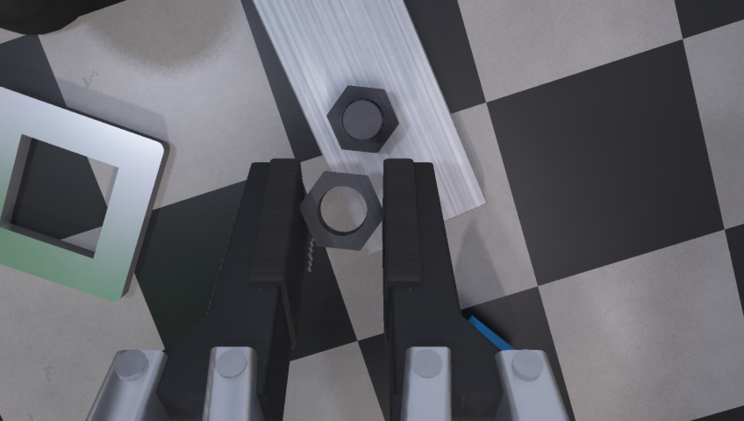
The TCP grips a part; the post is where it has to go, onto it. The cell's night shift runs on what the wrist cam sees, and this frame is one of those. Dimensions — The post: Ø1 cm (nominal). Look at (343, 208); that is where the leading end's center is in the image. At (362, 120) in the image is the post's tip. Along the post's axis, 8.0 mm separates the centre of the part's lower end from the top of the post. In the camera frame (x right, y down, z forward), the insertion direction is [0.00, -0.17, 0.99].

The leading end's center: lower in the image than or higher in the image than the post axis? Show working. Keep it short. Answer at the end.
Leading end at (343, 208), post at (362, 120)
Gap along the axis ≈ 8.0 mm
Pushed straight on, it lands at (345, 203)
Its miss has a component of 82.8 px toward the bottom of the picture
Scale that way ≈ 4.22 px/mm
Offset = 82.8 / 4.22 = 19.6 mm
Final answer: lower
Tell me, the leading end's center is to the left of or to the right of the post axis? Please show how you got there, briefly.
Leading end at (343, 208), post at (362, 120)
Gap along the axis ≈ 8.0 mm
Pushed straight on, it lands at (345, 203)
Its miss has a component of 17.1 px to the left
Scale that way ≈ 4.22 px/mm
Offset = 17.1 / 4.22 = 4.1 mm
Final answer: left
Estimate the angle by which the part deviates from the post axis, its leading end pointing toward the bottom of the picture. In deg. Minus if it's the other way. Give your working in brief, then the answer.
Leading end at (343, 208)
10 mm back along its center line: (341, 211)
If it were straight, that would be at (341, 216)
The difference has a component of 5.1 px toward the top of the picture
At about 4.71 px/mm, that's 5.1 / 4.71 = 1.1 mm
Its tail end leans asin(1.1 / 10) = 6° that way, so its leading end points toward the bottom of the picture
Final answer: +6
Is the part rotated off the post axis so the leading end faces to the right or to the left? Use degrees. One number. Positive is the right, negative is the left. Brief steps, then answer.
Leading end at (343, 208)
10 mm back along its center line: (341, 211)
If it were straight, that would be at (341, 216)
The difference has a component of 0.2 px to the right
At about 4.79 px/mm, that's 0.2 / 4.79 = 0.0 mm
Its tail end leans asin(0.0 / 10) = 0° that way
Final answer: 0
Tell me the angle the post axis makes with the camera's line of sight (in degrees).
1°
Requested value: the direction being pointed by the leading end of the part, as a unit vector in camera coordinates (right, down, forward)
[0.00, -0.06, 1.00]
